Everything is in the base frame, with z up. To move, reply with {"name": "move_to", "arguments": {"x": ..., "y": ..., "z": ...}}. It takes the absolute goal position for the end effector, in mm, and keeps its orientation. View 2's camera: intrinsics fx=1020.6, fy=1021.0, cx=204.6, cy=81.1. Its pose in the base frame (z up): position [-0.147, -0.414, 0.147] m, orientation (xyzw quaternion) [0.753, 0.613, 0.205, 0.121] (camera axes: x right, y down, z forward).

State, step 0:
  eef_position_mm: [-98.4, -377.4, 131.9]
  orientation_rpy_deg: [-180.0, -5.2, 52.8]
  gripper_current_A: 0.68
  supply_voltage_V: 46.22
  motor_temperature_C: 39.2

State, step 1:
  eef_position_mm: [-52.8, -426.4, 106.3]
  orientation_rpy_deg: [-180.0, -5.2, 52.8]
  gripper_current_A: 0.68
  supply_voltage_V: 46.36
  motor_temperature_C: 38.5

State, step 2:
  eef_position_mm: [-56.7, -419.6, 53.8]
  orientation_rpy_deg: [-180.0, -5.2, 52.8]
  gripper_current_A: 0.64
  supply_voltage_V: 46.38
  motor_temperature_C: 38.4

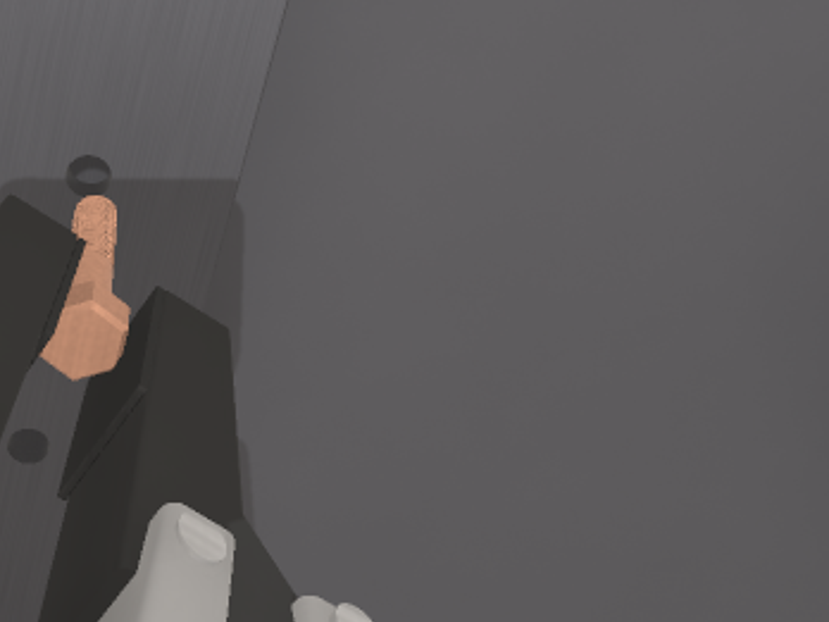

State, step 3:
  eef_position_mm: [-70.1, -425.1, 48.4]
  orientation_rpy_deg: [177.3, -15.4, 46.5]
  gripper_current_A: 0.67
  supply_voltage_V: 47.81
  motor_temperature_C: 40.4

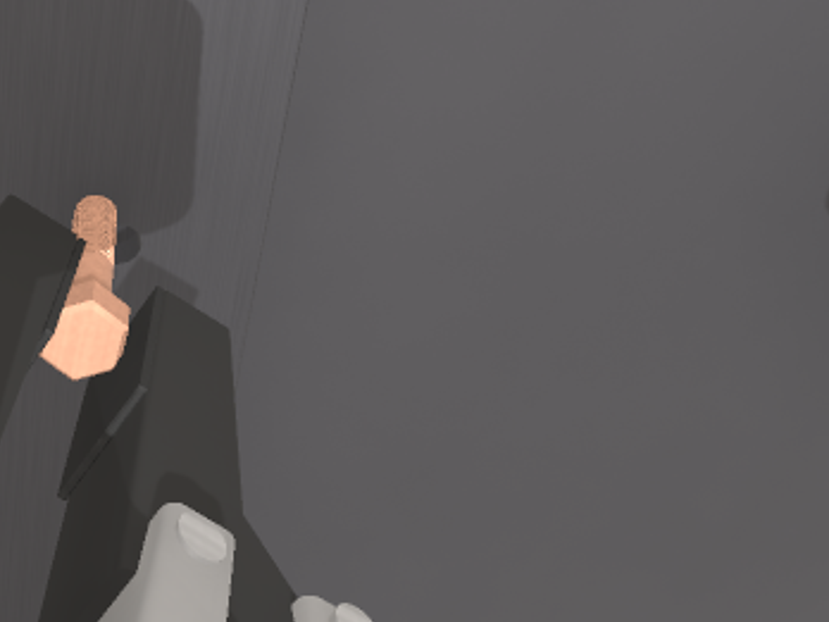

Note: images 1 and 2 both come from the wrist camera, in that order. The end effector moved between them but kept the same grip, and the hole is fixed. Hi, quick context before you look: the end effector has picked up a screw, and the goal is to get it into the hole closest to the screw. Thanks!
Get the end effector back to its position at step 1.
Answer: {"name": "move_to", "arguments": {"x": -52.8, "y": -426.4, "z": 106.3}}
